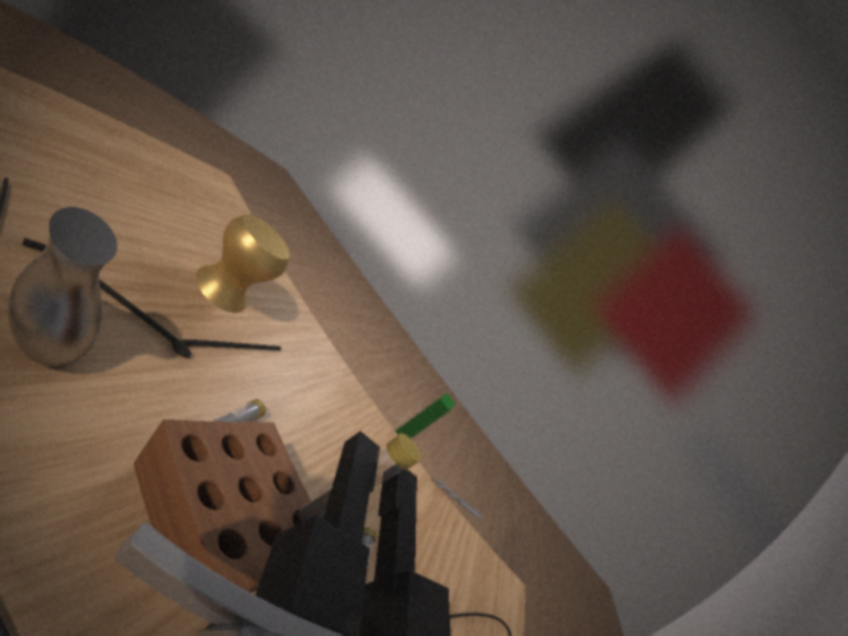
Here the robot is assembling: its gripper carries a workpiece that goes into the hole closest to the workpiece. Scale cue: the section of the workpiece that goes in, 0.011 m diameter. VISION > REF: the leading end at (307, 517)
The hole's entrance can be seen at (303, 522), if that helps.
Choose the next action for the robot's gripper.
Tilt the workpiece's tail end 2° down in the image and 3° towards the camera, pivoting on its leading end. Shift the workpiece 1 mm down in the image and 2 mm towards the camera. Then push it straight in.
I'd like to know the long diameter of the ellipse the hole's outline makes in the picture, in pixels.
26 px
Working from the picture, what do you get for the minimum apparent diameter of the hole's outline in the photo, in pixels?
18 px
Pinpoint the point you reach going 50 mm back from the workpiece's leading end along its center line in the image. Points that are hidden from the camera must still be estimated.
(385, 465)
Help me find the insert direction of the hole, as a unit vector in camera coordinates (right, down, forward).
[-0.76, 0.63, 0.17]
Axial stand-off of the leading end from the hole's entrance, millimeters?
2 mm
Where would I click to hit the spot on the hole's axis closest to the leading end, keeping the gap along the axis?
(306, 520)
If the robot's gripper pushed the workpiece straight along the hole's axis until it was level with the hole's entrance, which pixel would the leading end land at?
(304, 518)
